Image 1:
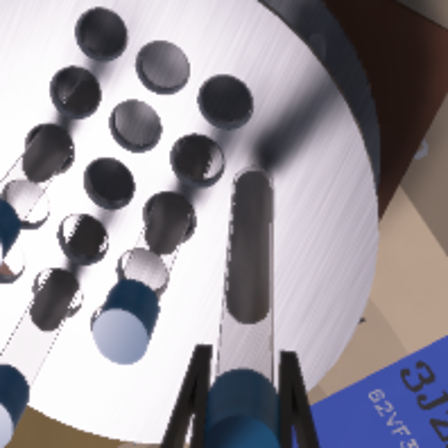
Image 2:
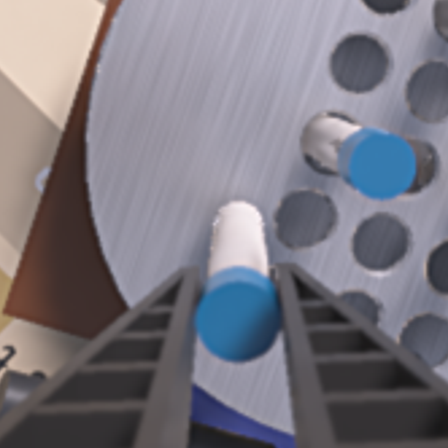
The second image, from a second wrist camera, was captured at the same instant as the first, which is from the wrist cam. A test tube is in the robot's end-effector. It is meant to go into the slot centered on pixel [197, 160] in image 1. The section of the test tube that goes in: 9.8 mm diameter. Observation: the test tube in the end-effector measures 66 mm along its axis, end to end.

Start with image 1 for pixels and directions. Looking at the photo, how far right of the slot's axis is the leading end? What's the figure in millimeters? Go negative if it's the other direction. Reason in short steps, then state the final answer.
Leading end at (253, 183), slot at (197, 160)
Gap along the axis ≈ 4.2 mm
Pushed straight in, it lands at (256, 173)
Its miss has a component of 60.3 px right
Scale that way ≈ 4.22 px/mm
Offset = 60.3 / 4.22 = 14.3 mm
Answer: 14.3
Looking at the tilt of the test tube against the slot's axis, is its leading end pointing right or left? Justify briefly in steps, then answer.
Leading end at (253, 183)
50 mm back along its center line: (245, 362)
If it were straight, that would be at (205, 358)
The difference has a component of 39.3 px right
At about 5.96 px/mm, that's 39.3 / 5.96 = 6.6 mm
Its back end leans asin(6.6 / 50) = 8° that way, so its leading end points left
Answer: Left
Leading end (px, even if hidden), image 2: (238, 225)
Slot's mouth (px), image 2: (305, 220)
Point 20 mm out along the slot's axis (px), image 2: (327, 239)
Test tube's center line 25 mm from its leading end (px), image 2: (238, 253)
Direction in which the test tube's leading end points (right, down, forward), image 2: [0.02, -0.12, 0.99]
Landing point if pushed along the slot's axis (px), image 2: (235, 221)
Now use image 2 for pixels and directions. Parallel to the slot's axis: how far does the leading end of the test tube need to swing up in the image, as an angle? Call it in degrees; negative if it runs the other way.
-1
